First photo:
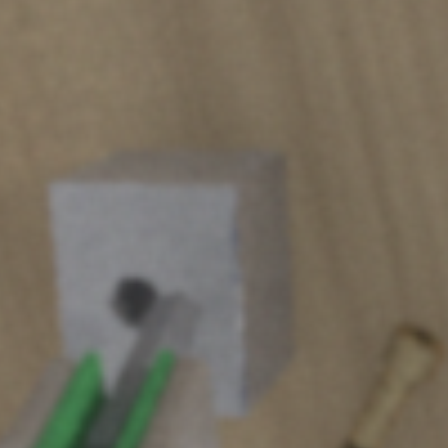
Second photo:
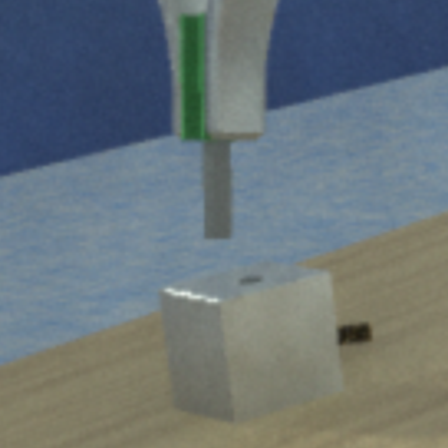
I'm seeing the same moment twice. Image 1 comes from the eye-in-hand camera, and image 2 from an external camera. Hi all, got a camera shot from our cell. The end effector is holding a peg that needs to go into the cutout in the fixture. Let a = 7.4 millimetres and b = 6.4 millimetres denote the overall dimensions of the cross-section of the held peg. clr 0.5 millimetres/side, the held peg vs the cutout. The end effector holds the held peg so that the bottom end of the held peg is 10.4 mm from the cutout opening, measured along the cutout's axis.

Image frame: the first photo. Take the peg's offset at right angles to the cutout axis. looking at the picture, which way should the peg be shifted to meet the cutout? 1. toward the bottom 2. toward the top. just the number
1
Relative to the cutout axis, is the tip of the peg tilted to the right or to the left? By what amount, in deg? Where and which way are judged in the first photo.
5° left
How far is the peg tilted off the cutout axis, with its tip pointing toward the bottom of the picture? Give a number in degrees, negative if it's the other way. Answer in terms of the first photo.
-12
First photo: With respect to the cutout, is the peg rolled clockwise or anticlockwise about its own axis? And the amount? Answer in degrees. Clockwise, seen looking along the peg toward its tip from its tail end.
13° anticlockwise
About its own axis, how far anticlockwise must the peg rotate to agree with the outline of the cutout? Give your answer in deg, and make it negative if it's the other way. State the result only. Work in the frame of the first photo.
-13
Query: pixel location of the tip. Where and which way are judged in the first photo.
[177, 313]
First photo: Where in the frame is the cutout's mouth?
[137, 303]
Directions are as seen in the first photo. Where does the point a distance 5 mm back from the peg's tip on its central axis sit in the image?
[169, 330]
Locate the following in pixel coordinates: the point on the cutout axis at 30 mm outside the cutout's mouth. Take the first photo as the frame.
[59, 363]
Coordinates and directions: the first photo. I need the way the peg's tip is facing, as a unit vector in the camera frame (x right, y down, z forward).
[0.00, -0.48, 0.88]
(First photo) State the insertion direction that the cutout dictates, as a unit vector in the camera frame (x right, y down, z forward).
[0.09, -0.30, 0.95]
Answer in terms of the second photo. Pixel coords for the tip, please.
[217, 238]
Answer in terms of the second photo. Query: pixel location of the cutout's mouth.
[248, 280]
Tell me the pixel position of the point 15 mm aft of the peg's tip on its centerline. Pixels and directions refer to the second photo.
[217, 179]
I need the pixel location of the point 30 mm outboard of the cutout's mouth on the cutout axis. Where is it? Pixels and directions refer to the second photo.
[233, 164]
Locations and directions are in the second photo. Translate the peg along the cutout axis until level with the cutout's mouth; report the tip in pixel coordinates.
[222, 277]
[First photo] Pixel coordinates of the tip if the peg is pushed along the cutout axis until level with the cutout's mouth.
[198, 295]
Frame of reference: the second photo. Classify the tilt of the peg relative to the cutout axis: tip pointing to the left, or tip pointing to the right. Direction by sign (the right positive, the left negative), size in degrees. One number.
-7
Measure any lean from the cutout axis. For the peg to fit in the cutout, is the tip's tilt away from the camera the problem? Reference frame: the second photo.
No
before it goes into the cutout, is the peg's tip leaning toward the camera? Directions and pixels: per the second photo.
yes
